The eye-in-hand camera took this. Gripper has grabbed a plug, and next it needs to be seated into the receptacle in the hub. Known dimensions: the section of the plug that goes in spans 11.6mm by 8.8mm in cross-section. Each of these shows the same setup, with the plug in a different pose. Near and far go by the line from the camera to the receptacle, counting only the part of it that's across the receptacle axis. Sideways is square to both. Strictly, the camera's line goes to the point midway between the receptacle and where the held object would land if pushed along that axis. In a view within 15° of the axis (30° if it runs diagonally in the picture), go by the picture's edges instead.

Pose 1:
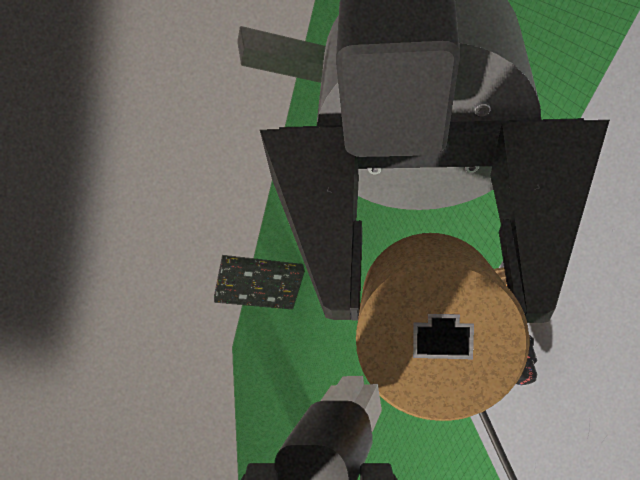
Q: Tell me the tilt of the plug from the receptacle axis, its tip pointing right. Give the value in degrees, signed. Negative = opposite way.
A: 11
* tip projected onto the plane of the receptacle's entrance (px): [357, 391]
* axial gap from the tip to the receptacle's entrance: 2.7 mm

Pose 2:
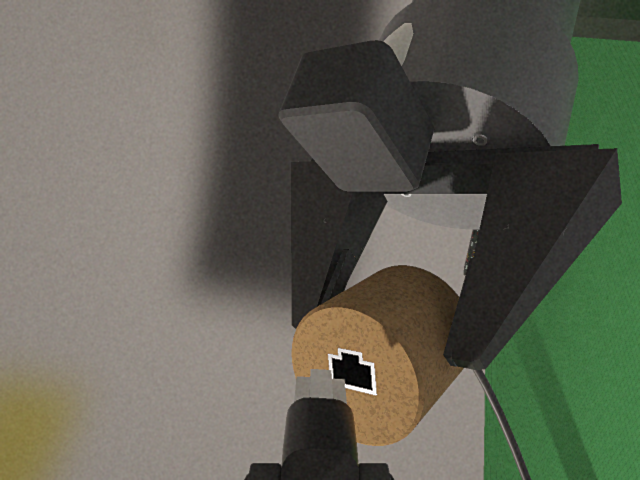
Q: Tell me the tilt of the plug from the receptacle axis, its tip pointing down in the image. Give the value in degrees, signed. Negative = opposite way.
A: -22
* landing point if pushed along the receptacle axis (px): [347, 367]
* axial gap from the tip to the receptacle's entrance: 13.0 mm

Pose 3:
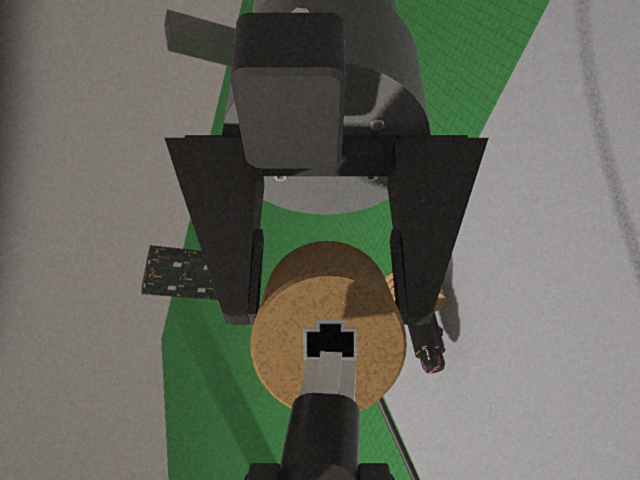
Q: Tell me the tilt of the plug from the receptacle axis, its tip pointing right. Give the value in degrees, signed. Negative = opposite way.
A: 6
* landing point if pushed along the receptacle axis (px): [330, 351]
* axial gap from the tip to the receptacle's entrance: 11.1 mm

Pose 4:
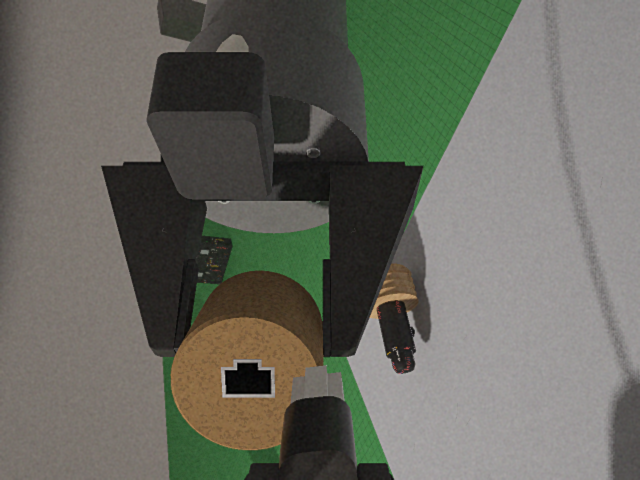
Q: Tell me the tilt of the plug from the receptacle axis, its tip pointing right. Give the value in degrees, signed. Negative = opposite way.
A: 0
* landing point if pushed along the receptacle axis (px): [318, 366]
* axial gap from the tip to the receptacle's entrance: 10.0 mm

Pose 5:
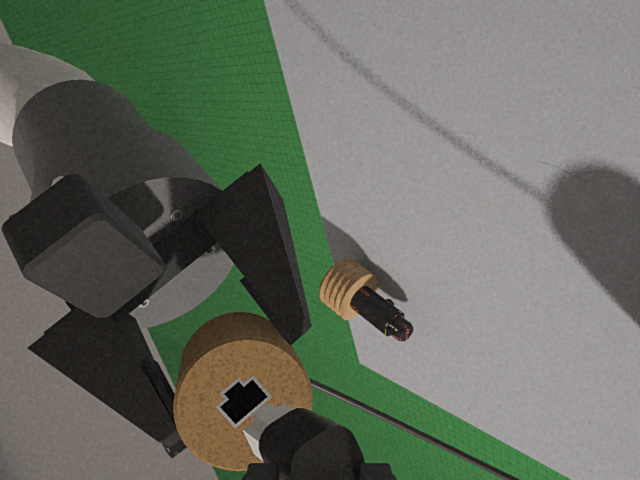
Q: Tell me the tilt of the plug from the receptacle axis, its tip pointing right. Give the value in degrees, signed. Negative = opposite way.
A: -15
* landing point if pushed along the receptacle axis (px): [258, 389]
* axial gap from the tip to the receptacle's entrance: 27.5 mm

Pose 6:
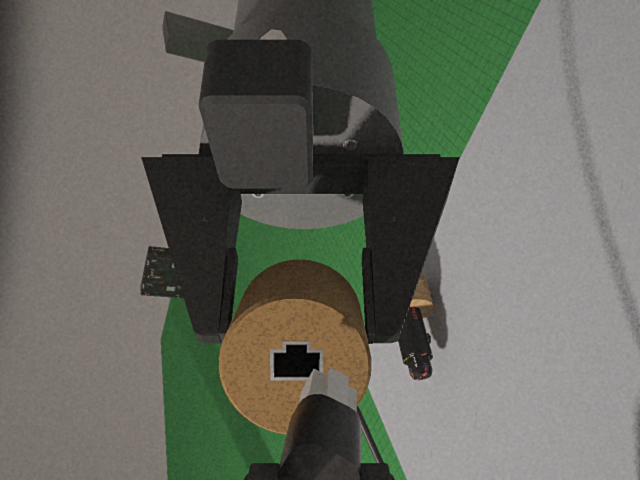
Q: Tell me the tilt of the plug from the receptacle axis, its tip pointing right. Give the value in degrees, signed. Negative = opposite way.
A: 4
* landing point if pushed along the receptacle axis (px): [328, 369]
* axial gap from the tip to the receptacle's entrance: 11.3 mm

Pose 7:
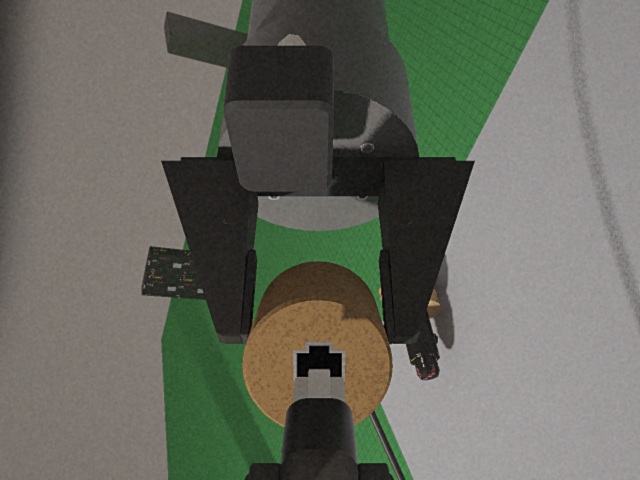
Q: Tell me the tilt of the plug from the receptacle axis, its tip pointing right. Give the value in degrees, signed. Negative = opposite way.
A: 0
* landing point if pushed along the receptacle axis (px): [319, 365]
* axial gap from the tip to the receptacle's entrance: 13.4 mm

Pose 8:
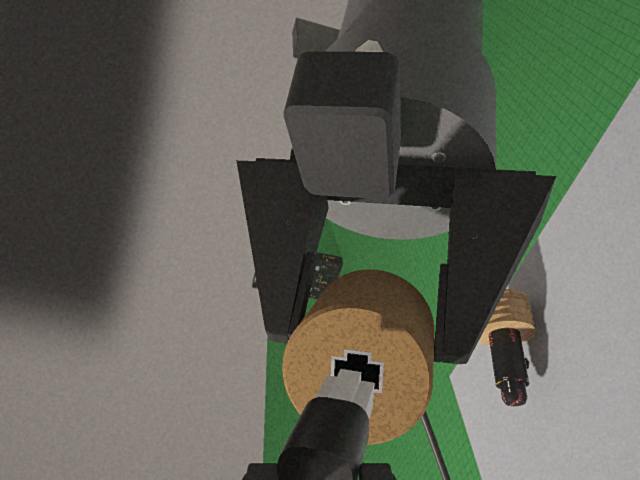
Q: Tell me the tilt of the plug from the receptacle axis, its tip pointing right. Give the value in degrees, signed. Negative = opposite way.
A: 1
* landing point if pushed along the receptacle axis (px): [357, 368]
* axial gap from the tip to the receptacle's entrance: 12.5 mm
